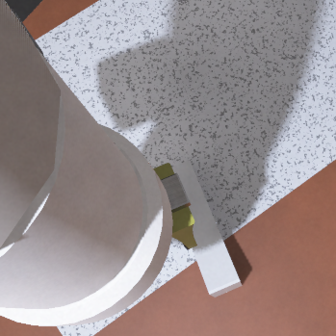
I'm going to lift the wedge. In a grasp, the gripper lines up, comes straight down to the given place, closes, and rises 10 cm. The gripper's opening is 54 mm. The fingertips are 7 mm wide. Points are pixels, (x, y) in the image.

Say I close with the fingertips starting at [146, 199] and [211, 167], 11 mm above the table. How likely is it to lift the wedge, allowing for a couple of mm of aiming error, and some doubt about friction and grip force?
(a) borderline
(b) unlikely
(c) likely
a
